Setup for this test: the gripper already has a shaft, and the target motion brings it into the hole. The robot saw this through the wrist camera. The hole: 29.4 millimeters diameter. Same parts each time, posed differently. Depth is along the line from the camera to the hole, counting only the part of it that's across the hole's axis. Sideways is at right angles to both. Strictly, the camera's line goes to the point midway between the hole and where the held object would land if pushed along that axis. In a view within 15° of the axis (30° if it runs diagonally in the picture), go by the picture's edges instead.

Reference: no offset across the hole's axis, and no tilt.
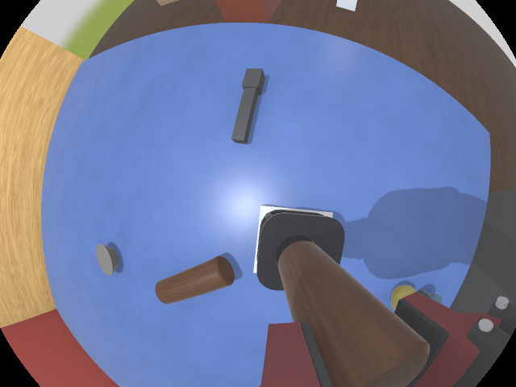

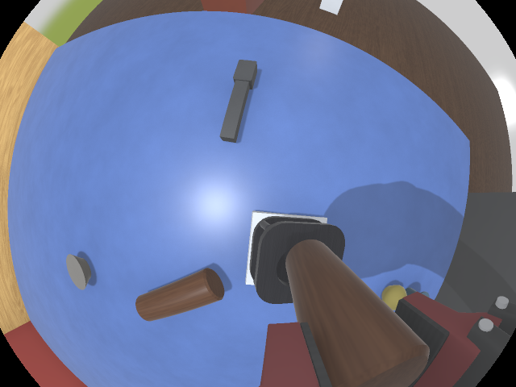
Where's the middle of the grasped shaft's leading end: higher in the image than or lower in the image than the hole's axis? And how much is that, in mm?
higher, 7.0 mm
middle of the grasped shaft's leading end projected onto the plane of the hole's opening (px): [306, 259]

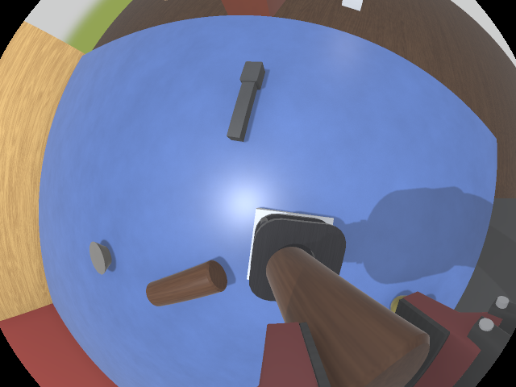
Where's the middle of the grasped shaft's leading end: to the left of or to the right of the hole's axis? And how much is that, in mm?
left, 3.1 mm
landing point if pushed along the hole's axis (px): [288, 267]

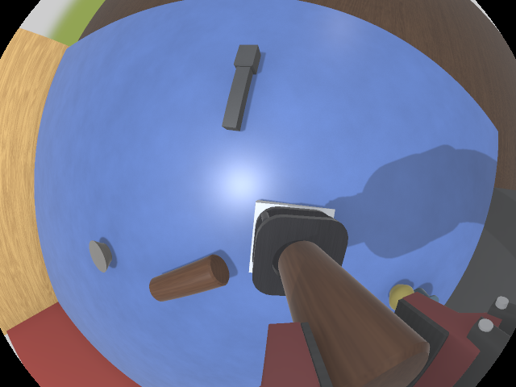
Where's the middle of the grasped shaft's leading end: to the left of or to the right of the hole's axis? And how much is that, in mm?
right, 2.7 mm
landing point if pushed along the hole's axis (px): [300, 260]
